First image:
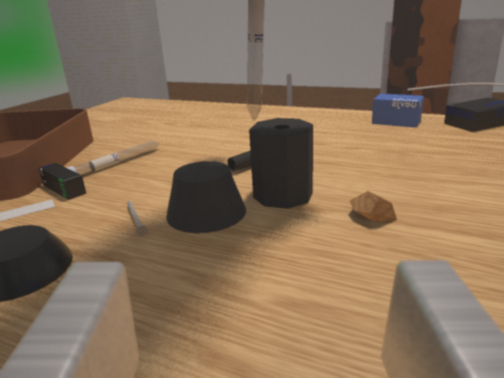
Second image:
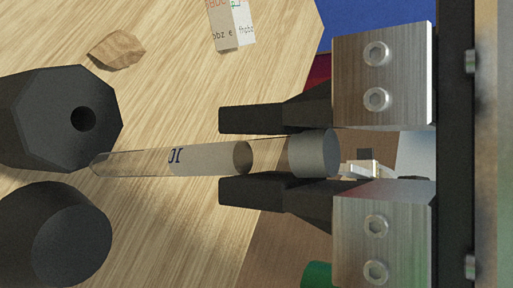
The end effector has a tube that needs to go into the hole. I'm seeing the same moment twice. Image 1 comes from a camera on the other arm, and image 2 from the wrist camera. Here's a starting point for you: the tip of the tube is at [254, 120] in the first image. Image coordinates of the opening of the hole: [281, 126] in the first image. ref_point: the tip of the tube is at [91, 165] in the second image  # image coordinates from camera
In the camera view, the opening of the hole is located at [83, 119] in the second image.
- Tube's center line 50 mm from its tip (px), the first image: [255, 44]
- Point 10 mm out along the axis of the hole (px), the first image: [281, 112]
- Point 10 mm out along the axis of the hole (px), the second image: [97, 118]
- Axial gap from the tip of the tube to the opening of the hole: 6.7 mm
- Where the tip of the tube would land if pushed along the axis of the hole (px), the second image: [82, 165]
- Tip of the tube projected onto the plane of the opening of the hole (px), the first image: [254, 129]

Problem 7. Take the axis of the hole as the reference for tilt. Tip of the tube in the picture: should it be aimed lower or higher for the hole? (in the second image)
higher

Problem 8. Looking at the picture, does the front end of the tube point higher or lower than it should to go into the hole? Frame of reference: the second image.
lower

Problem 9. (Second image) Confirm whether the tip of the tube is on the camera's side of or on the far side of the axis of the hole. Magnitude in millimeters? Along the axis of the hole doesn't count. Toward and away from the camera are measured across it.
Camera's side, 0.3 mm

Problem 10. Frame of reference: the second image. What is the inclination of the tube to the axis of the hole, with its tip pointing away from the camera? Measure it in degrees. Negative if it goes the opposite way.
0
